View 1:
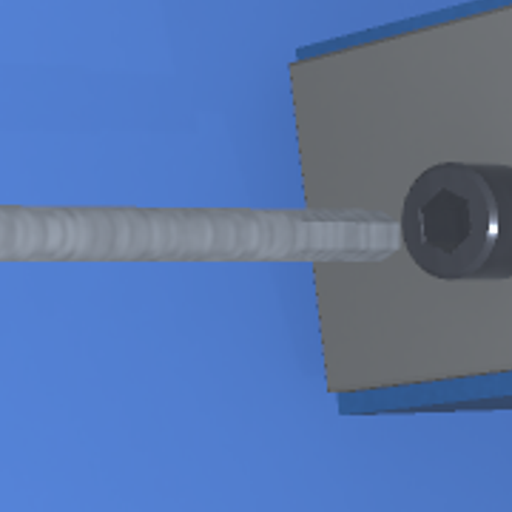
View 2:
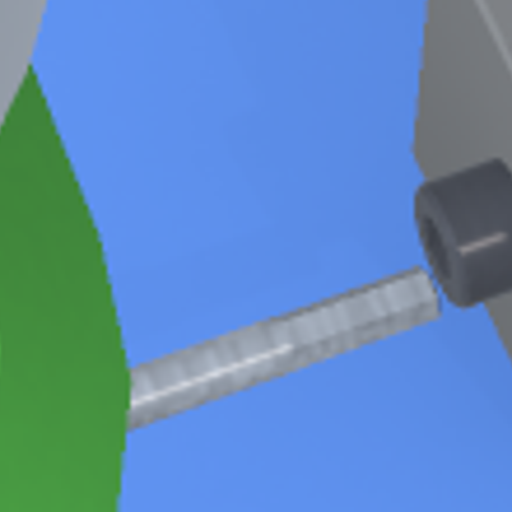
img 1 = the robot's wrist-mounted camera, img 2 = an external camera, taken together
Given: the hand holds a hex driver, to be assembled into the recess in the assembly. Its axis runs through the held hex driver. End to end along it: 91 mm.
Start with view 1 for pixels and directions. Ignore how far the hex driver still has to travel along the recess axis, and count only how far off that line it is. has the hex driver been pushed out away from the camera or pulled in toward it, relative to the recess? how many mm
pushed out away from the camera, 5 mm
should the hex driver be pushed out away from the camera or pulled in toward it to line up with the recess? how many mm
pulled in toward the camera, 5 mm
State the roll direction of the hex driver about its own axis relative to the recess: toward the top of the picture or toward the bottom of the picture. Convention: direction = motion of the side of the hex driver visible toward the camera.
down
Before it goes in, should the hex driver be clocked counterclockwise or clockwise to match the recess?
counterclockwise
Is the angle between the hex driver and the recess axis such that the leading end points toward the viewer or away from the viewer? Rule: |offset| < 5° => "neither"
neither
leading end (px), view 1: (383, 235)
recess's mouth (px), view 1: (445, 221)
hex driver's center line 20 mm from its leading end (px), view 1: (181, 234)
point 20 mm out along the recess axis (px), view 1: (241, 217)
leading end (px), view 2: (431, 290)
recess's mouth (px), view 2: (436, 248)
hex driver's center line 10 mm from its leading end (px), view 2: (283, 343)
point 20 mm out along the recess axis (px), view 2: (134, 355)
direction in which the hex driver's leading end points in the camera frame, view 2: [0.93, -0.31, 0.20]
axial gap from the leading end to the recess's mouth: 0 mm
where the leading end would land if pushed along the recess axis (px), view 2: (433, 289)
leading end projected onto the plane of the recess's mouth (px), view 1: (384, 235)
